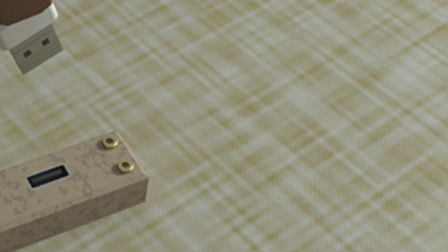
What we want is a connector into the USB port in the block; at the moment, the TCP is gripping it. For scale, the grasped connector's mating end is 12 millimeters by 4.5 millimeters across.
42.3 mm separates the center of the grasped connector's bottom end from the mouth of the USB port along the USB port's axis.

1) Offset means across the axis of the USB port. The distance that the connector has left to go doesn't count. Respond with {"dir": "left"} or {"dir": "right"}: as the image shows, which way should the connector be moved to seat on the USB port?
{"dir": "right"}
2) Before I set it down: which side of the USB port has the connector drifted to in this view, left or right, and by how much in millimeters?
Left, 1.1 millimeters
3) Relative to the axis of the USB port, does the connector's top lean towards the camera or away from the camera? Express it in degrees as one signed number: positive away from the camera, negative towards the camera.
-5.3
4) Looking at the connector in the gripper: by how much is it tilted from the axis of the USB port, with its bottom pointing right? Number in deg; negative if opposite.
+17.7
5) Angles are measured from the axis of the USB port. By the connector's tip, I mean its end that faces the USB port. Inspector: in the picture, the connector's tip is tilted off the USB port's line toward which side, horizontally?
Right
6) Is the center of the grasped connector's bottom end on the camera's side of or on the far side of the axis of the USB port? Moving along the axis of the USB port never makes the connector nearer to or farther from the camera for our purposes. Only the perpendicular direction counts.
far side
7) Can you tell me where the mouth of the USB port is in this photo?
(47, 176)
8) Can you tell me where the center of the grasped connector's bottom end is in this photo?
(40, 57)
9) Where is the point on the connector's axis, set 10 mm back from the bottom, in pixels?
(26, 30)
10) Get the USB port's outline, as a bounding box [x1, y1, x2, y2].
[25, 164, 70, 189]
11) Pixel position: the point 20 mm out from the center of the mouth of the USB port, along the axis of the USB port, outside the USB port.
(46, 130)
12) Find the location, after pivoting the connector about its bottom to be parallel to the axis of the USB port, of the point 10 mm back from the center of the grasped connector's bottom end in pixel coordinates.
(39, 26)
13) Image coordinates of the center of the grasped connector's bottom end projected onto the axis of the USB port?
(45, 68)
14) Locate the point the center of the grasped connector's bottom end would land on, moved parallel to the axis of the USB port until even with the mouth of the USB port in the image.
(43, 166)
